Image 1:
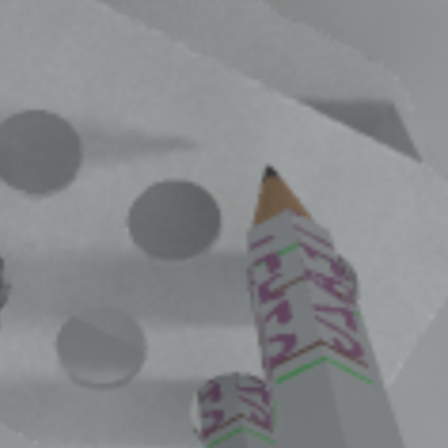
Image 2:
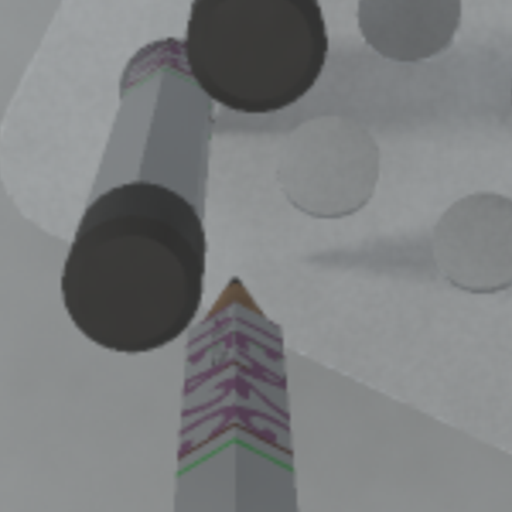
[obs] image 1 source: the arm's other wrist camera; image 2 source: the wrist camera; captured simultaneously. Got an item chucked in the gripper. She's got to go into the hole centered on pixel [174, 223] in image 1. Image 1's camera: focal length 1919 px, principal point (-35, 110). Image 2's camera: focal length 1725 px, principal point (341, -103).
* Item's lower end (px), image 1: (269, 169)
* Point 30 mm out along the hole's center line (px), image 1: (189, 340)
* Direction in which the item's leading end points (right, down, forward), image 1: [0.06, -0.35, 0.94]
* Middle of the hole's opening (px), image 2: (329, 167)
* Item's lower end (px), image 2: (235, 281)
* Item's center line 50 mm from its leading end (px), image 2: (236, 497)
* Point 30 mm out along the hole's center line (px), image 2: (347, 258)
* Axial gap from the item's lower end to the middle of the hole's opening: 7.0 mm
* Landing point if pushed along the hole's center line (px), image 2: (235, 259)
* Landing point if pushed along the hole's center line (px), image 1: (263, 146)
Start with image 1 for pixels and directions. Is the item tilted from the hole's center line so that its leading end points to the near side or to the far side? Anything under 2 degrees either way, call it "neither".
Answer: neither
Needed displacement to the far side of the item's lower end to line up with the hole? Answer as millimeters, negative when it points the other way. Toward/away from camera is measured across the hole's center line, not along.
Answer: +7.0
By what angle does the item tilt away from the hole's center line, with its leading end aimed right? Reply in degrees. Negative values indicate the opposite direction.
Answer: +0.8
